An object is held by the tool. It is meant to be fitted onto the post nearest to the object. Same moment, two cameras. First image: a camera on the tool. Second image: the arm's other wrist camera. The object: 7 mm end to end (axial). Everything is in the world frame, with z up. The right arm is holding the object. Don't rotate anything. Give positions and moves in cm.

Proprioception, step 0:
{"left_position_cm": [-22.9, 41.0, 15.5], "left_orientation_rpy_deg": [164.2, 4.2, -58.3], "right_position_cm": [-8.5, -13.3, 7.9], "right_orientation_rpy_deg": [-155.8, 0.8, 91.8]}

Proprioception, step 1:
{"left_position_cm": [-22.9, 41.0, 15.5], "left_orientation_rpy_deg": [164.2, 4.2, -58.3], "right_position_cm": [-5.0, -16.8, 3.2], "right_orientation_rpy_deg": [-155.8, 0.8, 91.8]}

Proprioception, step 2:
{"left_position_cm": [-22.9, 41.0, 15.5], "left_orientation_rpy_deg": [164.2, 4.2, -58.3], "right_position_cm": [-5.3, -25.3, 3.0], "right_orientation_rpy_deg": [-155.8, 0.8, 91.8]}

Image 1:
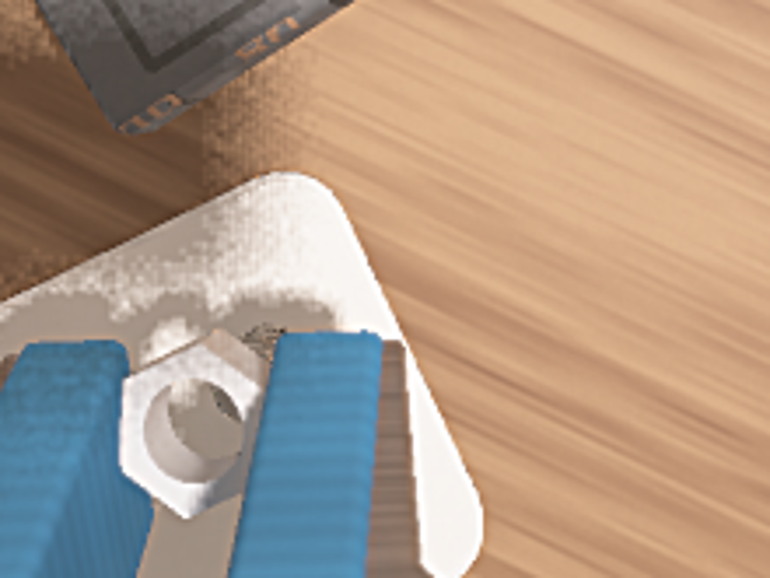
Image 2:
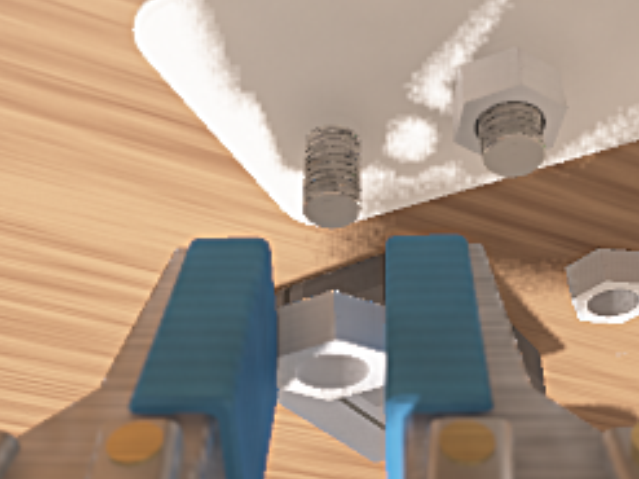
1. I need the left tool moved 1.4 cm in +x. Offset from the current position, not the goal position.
[1.4, 0.0, 0.0]
